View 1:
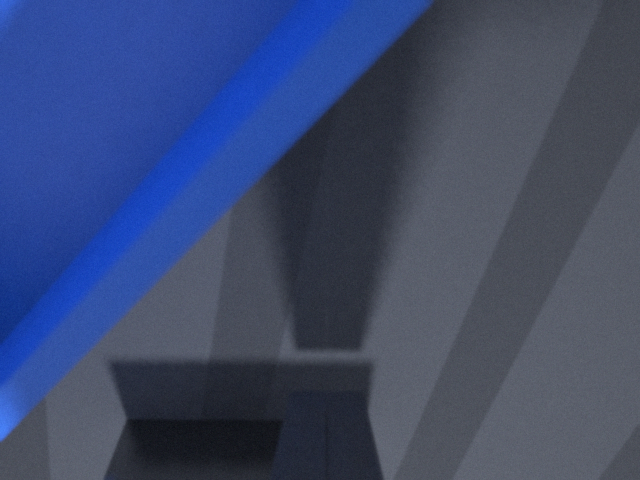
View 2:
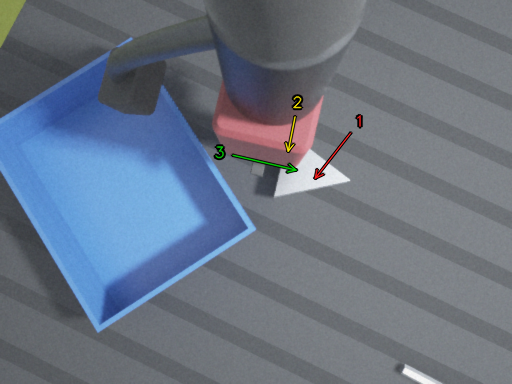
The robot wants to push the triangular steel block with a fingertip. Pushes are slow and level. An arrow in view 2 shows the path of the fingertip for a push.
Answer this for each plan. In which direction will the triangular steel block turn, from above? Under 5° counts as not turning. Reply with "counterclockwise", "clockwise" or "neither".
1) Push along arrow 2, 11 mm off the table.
counterclockwise
